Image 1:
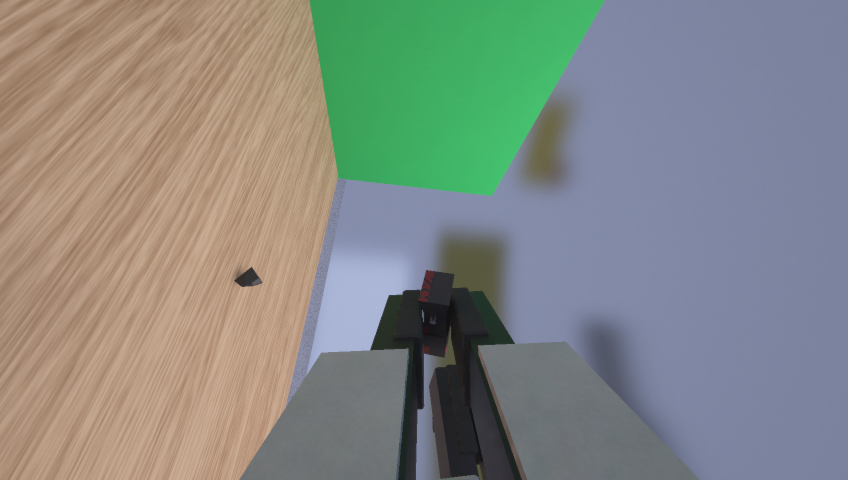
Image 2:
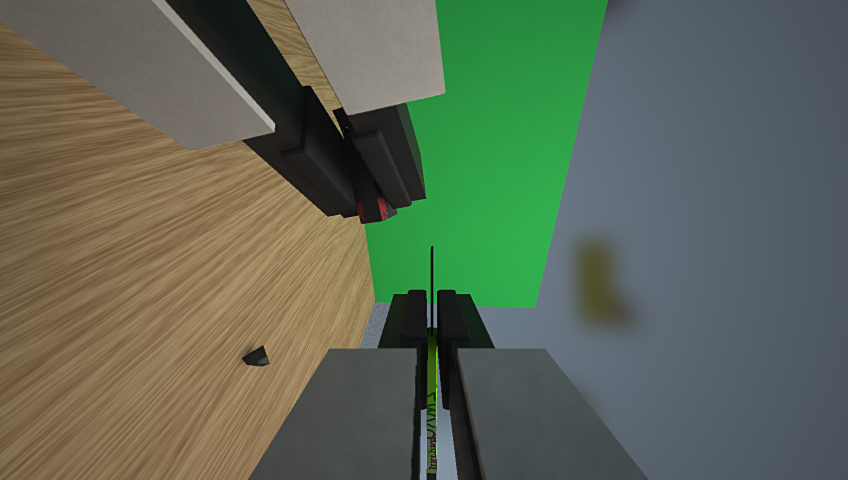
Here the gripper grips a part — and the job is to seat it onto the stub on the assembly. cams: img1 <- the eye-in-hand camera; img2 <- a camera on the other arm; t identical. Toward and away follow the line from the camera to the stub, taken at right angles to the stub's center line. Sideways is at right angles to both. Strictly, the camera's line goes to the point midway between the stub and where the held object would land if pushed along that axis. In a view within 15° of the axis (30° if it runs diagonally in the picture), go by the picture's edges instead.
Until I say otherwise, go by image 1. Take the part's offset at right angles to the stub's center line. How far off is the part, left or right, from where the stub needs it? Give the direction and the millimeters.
19.2 mm left
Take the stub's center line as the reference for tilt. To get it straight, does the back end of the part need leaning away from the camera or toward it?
Away from the camera
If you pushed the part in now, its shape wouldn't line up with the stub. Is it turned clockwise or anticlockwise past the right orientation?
It's turned clockwise past it.
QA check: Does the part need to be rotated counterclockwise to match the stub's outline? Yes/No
Yes
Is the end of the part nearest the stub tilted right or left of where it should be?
right
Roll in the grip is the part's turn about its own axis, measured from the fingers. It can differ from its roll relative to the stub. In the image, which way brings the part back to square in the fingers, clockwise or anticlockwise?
anticlockwise
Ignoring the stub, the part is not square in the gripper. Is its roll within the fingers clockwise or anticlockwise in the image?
Clockwise
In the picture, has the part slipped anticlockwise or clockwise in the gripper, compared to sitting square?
clockwise
